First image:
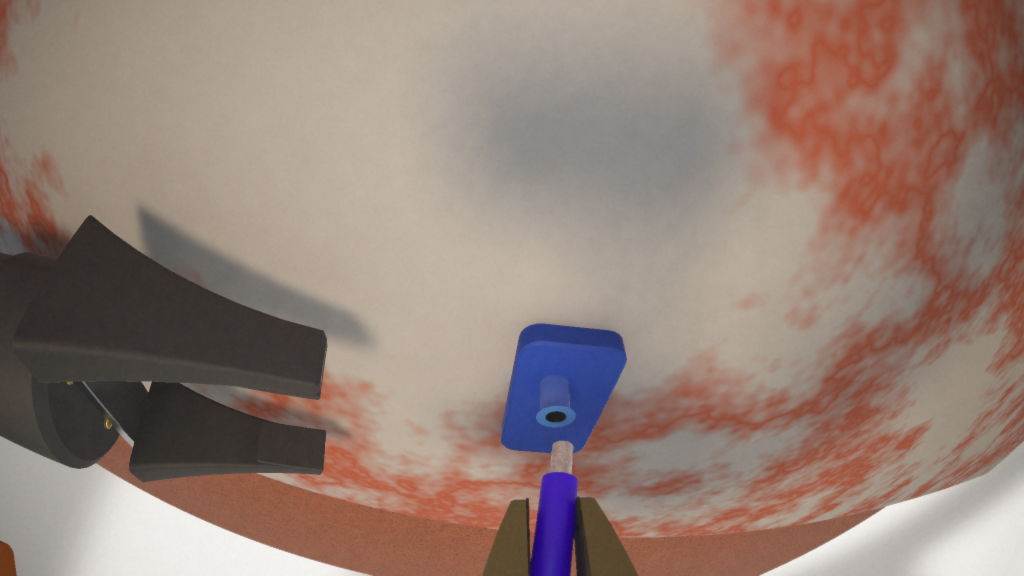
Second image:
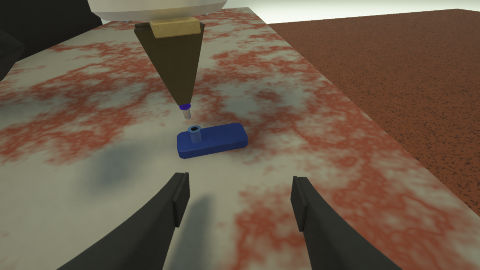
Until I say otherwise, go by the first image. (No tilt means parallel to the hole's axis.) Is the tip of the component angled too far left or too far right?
Too far right

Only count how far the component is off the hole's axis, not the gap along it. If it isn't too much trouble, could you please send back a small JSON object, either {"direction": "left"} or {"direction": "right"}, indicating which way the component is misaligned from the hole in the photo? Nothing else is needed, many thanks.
{"direction": "right"}

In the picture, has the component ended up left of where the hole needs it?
No

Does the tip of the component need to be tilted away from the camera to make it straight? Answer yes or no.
no

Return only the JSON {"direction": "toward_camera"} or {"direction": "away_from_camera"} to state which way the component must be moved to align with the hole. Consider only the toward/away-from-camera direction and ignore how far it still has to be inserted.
{"direction": "away_from_camera"}

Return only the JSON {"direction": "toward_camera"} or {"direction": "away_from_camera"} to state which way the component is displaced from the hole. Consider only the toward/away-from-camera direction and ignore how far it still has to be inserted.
{"direction": "toward_camera"}

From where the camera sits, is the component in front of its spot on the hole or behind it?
in front
